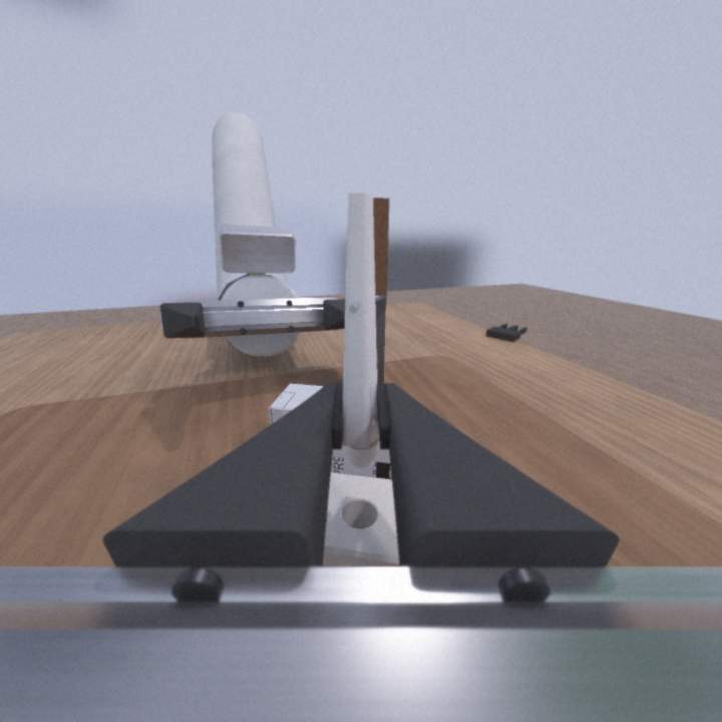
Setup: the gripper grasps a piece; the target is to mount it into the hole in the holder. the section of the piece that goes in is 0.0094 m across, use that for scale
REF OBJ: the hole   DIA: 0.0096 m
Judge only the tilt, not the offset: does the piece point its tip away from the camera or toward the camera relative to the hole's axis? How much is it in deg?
0.1 degrees away
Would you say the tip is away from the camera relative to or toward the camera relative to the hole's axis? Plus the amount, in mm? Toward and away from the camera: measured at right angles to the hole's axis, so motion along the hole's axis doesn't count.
5.6 mm away
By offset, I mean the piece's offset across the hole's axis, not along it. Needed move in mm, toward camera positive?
5.6 mm
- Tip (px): (361, 460)
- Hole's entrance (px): (359, 512)
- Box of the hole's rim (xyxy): [341, 499, 377, 527]
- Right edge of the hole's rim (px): (377, 512)
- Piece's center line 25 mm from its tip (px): (361, 376)
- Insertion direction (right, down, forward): [0.00, 0.93, 0.37]
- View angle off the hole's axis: 43.5 degrees
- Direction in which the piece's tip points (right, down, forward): [0.00, 0.93, 0.37]
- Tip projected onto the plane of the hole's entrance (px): (361, 497)
